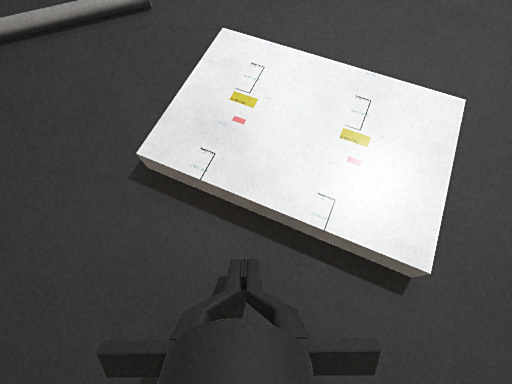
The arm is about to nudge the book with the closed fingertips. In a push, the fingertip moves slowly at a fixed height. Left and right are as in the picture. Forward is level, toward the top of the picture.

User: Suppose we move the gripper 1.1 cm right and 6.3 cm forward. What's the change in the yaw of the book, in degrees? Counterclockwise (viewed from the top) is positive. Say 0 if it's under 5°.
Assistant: -7

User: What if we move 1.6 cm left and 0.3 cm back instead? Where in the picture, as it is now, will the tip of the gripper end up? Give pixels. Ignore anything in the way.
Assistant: [218, 270]

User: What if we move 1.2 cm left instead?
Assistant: [225, 265]

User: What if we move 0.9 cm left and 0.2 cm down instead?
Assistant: [230, 266]

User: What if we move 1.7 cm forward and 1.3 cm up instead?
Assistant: [244, 233]

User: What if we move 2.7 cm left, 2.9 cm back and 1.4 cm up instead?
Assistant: [189, 320]
